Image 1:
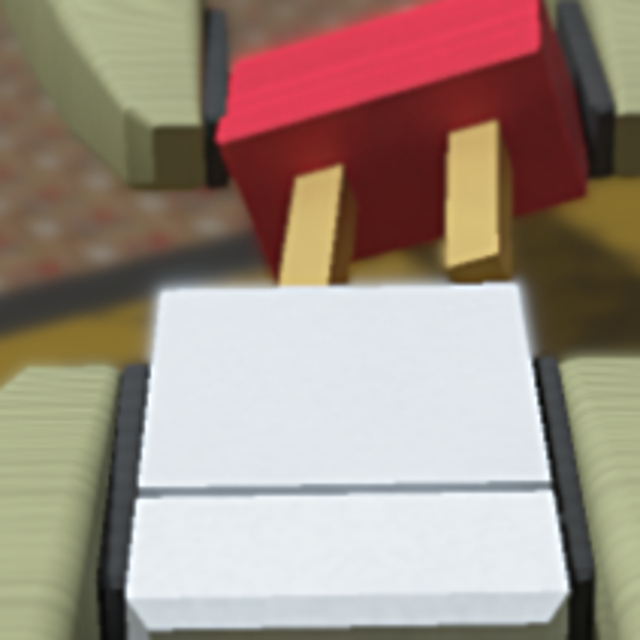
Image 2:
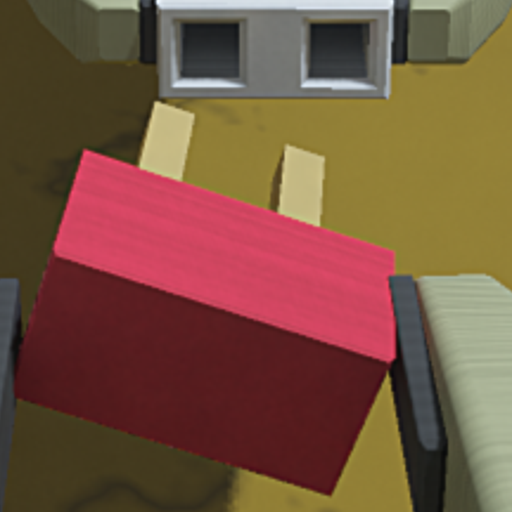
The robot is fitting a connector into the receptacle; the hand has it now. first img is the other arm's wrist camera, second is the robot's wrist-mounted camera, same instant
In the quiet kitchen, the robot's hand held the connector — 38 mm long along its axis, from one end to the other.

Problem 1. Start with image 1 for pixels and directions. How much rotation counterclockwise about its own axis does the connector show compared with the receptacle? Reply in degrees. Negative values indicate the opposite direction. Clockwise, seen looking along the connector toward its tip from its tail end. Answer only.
-18.4
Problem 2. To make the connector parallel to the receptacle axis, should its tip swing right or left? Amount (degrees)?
Right, 3.7°
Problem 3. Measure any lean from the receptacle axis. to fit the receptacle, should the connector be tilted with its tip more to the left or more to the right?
right
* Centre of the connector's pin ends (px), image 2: [233, 146]
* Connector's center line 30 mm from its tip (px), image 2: [205, 324]
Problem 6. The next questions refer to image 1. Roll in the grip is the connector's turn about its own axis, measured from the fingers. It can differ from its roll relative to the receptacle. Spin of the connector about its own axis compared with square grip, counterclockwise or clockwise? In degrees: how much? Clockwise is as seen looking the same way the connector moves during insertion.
Clockwise, 18.4°
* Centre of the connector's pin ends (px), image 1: [393, 306]
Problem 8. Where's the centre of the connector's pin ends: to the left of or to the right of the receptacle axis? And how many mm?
Right, 3.6 mm
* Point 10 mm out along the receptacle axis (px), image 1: [338, 277]
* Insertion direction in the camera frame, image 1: [0.02, 0.47, -0.88]
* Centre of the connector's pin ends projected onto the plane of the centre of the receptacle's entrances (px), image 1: [400, 401]
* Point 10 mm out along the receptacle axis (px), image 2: [276, 98]
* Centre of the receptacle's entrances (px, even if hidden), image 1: [340, 352]
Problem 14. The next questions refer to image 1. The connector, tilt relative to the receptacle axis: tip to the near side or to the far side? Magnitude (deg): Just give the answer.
Near side, 0.4°
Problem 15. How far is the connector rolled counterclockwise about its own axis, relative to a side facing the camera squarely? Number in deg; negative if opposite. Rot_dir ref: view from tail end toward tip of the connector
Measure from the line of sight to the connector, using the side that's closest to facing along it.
-21.9
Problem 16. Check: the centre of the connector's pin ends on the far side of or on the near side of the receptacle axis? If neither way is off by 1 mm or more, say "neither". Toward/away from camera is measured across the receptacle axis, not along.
Far side
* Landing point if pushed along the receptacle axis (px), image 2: [234, 88]
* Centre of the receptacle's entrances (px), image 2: [274, 53]
